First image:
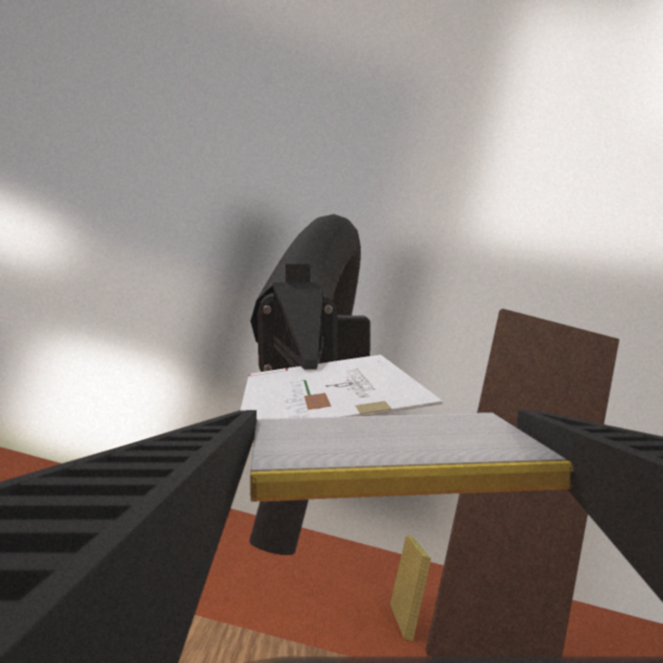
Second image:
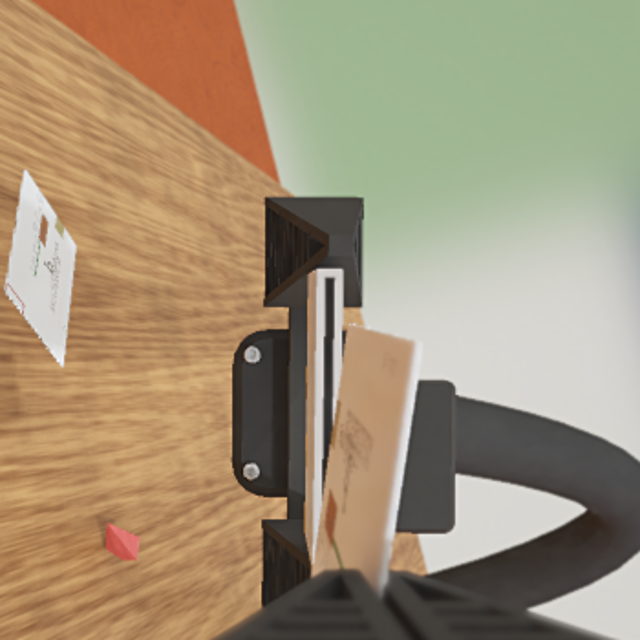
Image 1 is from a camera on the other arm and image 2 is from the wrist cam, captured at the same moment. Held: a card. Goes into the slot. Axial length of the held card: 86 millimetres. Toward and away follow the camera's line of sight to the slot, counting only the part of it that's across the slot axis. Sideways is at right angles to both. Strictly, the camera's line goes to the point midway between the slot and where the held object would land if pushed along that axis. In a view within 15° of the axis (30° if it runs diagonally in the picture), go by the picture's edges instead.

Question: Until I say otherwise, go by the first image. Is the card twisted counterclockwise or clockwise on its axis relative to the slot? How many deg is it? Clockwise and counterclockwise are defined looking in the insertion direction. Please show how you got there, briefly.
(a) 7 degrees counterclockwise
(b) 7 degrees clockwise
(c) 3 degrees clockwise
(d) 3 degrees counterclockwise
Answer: Across its tip, its midline runs from (240, 433) to (437, 403)
Matched to the slot, that would run from (239, 420) to (438, 415)
So it's rolled about 7° clockwise
So: b
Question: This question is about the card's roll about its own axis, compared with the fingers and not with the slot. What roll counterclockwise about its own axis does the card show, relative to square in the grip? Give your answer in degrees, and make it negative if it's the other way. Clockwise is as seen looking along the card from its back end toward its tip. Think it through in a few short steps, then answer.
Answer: Across its tip, its midline runs from (240, 433) to (437, 403)
Square in the fingers, that would run from (239, 420) to (438, 415)
So it's rolled about 7° clockwise
So: -7
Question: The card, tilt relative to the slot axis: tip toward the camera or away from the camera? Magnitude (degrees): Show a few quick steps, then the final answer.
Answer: Tip at (340, 418)
50 mm back along its center line: (323, 381)
If it were straight, that would be at (323, 381)
The difference has a component of 0.0 px away from the camera
At about 2.86 px/mm, that's 0.0 / 2.86 = 0.0 mm
Its back end leans asin(0.0 / 50) = 0° that way
So: 0 degrees
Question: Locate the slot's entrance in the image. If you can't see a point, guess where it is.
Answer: (377, 425)
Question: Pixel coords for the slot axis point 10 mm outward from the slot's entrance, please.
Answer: (370, 415)
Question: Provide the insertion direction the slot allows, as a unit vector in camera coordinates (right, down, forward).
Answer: [0.10, 0.10, -0.99]
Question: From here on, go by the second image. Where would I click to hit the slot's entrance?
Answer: (327, 423)
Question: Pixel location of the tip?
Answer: (328, 471)
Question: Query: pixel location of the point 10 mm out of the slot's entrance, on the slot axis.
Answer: (331, 429)
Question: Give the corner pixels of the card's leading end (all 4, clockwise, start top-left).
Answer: (346, 331), (351, 332), (311, 608), (306, 607)
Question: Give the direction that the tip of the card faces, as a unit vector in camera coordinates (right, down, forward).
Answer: [0.00, -0.09, 1.00]
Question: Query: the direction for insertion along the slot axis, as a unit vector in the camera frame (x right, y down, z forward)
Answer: [0.00, -0.09, 1.00]
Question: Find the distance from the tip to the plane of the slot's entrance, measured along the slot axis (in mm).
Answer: 9.0 mm
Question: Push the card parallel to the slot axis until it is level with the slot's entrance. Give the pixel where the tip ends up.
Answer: (325, 464)
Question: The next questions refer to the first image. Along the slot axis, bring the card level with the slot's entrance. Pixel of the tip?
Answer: (345, 427)
